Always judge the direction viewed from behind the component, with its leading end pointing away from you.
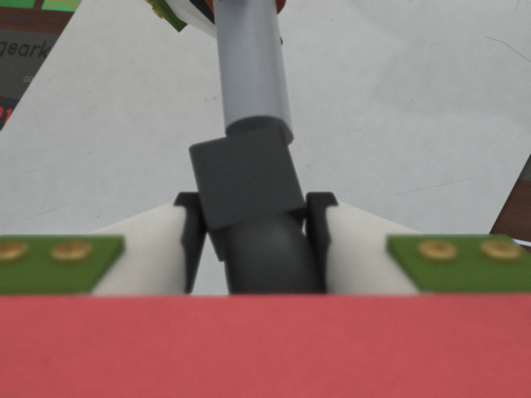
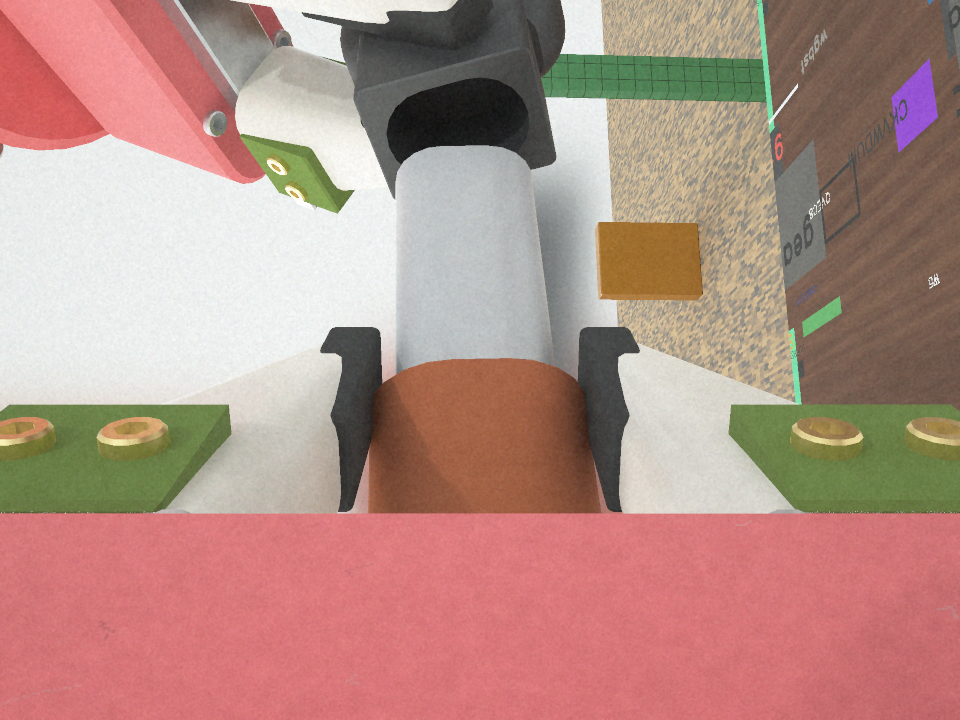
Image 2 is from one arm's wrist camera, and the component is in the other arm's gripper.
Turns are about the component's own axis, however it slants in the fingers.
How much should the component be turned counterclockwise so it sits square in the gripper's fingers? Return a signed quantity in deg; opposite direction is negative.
-2
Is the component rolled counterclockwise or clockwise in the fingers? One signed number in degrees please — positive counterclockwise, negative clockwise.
2
